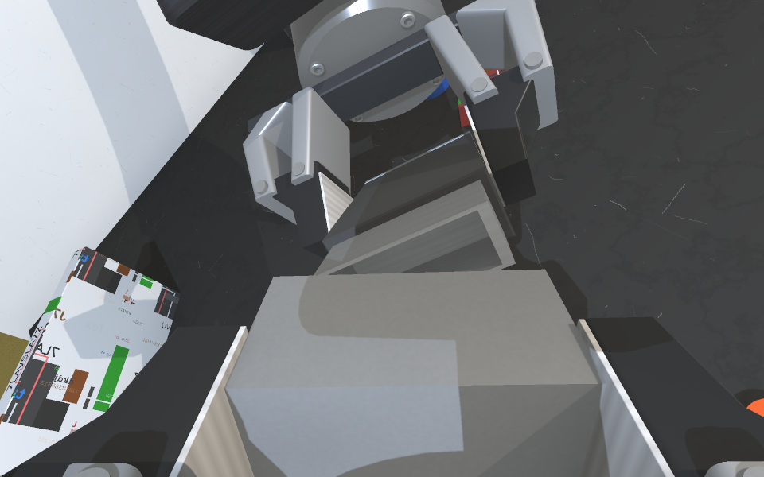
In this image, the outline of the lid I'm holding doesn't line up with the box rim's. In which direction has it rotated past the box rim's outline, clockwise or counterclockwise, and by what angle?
Clockwise, 25°.
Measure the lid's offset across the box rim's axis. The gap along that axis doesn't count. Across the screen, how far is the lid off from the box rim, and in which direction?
1.2 mm to the right
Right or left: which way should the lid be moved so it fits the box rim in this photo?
left
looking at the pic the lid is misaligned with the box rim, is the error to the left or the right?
to the right
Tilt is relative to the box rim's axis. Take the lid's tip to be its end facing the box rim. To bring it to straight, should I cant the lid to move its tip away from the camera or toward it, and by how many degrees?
Tip away from the camera, 8°
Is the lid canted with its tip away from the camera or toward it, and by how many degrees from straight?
Tip toward the camera, 8°
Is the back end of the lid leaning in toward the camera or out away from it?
away
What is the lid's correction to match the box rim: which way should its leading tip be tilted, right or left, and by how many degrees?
Right, 7 degrees
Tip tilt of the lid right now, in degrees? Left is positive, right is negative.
+7°
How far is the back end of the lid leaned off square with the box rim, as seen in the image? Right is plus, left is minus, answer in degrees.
7°
